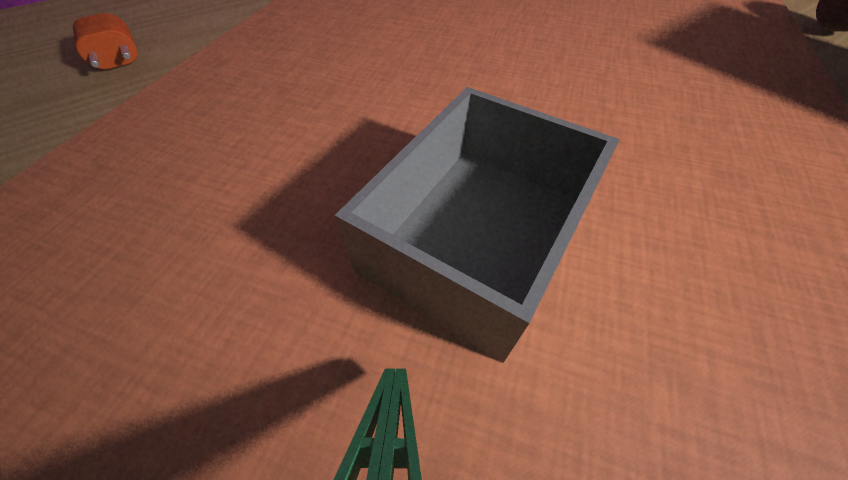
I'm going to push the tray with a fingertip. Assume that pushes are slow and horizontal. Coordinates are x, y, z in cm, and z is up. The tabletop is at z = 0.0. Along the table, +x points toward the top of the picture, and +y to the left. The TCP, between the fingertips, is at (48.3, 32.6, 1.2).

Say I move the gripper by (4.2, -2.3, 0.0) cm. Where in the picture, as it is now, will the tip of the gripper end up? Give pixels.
(457, 265)

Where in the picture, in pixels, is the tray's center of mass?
(481, 214)

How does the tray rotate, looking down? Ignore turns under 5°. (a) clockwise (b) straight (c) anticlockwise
b
